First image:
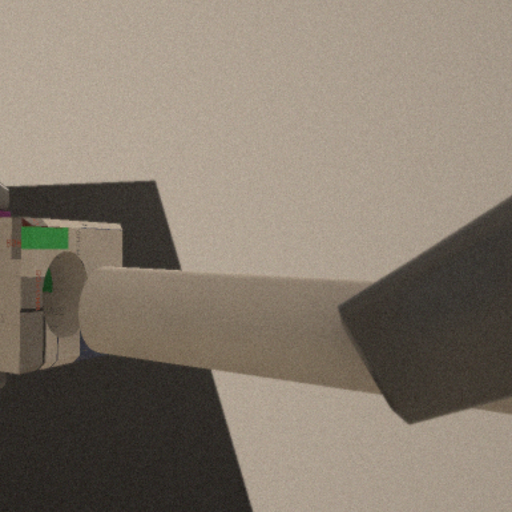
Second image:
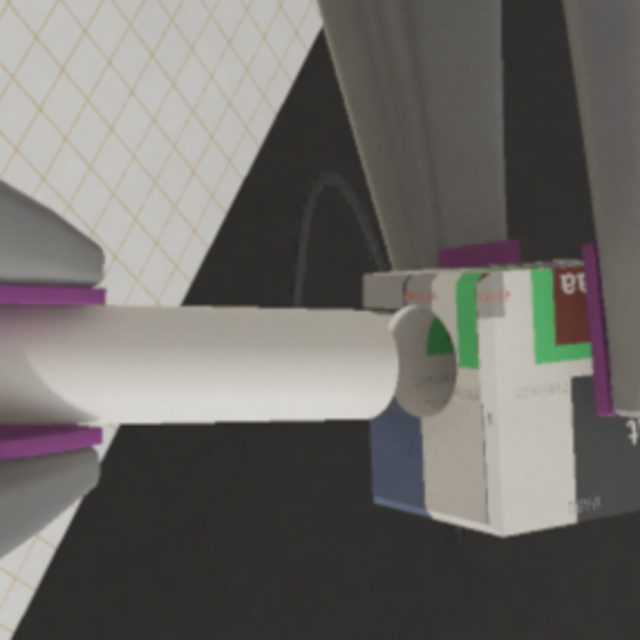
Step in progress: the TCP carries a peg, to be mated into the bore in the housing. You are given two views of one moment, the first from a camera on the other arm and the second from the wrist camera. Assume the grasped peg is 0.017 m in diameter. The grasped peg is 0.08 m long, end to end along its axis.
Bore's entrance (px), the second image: (418, 361)
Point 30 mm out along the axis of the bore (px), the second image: (259, 378)
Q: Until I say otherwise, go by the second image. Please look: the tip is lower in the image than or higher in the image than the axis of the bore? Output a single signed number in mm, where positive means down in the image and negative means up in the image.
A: -0.5
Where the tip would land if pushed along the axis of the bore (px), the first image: (65, 306)
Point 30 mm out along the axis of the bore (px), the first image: (208, 303)
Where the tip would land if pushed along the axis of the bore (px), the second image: (408, 359)
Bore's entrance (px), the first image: (66, 294)
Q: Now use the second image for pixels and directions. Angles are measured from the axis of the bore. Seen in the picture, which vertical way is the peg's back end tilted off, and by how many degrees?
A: Up, 5.0°
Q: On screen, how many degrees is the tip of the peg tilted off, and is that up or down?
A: 5.0°, down
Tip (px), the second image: (363, 364)
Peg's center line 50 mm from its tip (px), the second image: (75, 363)
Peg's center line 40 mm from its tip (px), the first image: (313, 330)
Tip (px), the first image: (104, 309)
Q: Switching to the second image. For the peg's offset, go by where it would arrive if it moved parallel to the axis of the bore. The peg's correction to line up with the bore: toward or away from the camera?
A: Toward
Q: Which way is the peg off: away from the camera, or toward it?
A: away
